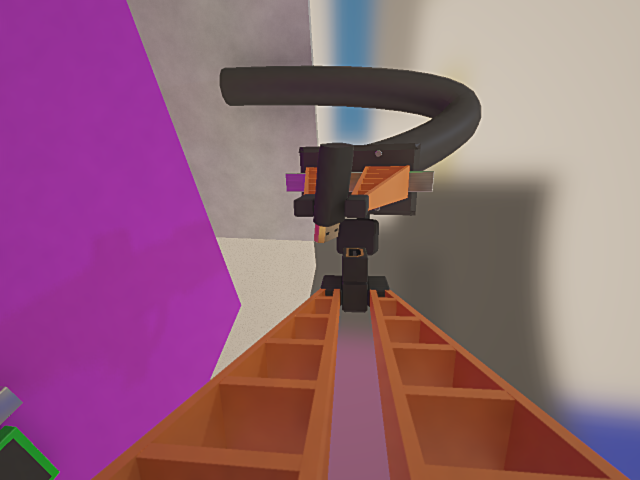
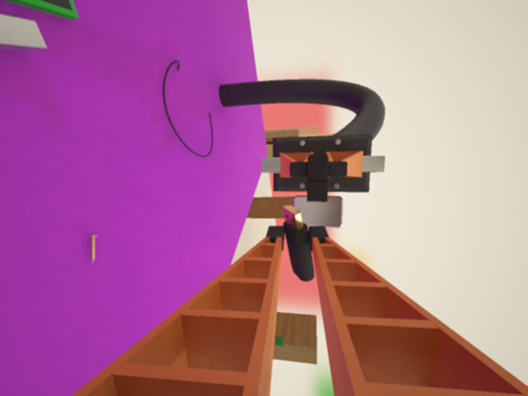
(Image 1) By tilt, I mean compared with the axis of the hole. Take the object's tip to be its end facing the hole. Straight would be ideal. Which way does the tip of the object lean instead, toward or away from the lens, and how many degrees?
Away from the lens, 16°
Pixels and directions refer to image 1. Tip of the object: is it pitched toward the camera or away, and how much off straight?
Away, 16°
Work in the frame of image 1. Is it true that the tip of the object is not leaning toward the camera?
Yes
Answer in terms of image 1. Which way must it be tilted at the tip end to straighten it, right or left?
right
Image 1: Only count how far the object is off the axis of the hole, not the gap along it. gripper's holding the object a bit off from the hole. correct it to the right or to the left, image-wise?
to the right
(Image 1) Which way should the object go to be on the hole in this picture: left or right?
right
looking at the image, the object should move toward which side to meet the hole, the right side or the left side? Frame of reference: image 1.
the right side
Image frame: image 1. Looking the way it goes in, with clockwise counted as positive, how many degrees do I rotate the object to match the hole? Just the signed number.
-36
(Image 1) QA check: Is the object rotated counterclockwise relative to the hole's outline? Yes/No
No
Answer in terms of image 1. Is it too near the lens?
No
